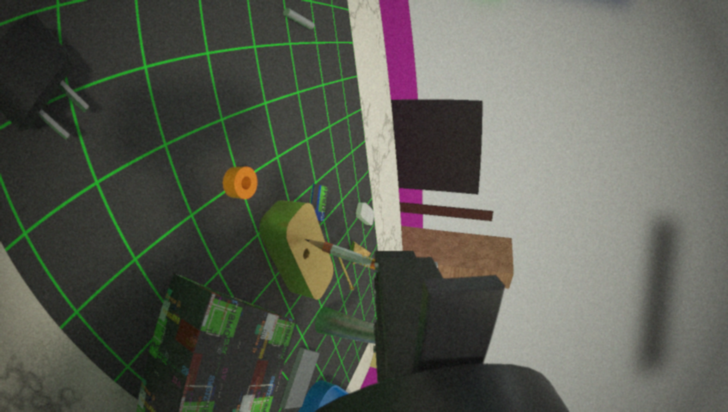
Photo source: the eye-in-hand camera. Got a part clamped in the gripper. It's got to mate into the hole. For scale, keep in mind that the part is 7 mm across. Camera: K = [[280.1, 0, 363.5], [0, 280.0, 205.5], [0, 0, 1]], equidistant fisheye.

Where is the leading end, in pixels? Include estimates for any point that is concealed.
[304, 239]
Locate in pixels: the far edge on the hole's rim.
[309, 254]
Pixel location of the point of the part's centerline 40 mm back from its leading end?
[358, 258]
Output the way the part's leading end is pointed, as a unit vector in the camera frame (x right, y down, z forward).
[-0.94, -0.31, 0.10]
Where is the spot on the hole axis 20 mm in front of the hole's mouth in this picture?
[330, 258]
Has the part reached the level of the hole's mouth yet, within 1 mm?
yes
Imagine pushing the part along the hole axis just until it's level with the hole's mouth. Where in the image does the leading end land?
[304, 239]
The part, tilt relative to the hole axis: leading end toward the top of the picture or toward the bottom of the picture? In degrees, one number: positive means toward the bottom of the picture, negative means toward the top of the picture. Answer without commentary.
-9.3
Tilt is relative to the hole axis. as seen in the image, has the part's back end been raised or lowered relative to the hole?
it's been lowered.
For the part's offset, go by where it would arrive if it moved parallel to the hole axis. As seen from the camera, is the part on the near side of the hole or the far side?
near
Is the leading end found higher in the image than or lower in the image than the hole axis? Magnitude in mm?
higher, 10.0 mm
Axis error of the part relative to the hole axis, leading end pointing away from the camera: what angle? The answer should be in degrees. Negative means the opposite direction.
-18.3
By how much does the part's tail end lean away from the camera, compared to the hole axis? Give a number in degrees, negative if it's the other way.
18.3
